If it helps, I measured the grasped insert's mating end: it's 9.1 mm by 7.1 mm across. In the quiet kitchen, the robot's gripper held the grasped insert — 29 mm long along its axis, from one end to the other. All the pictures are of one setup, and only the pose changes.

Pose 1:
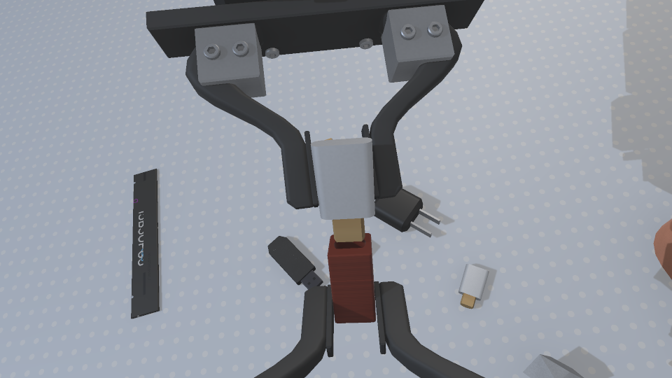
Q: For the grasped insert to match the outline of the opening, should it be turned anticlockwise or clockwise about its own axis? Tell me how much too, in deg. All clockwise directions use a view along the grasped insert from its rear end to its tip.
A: 0°

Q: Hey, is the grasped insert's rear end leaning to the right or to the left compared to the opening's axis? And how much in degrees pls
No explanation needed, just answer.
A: 0°

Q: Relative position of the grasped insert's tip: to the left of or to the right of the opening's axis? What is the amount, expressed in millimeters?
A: 0.1 mm right

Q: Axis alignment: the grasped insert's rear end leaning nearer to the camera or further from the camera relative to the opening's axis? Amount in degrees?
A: 0°

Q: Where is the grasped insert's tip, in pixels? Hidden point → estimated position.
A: (349, 237)

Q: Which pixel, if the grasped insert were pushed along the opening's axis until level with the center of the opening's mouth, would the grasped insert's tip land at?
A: (350, 243)

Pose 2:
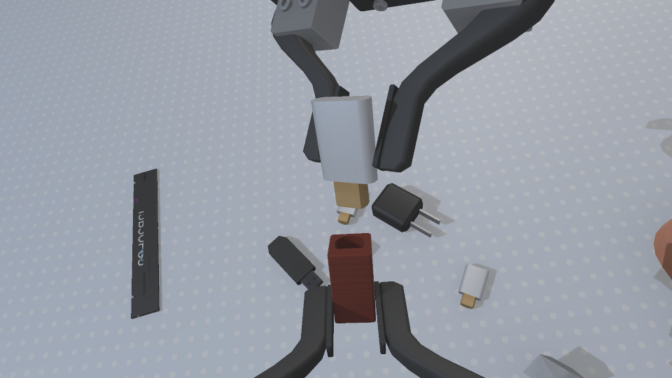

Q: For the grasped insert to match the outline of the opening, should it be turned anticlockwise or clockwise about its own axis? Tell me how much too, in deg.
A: 26° anticlockwise

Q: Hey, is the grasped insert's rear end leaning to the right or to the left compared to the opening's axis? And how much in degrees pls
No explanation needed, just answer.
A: 2° left

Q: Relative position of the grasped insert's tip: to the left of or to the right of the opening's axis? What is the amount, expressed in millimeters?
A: 1.9 mm right

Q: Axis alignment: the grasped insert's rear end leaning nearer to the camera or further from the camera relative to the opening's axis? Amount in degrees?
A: 0°

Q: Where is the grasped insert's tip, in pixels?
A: (353, 203)

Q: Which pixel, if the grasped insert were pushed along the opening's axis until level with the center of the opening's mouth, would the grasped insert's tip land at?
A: (356, 246)
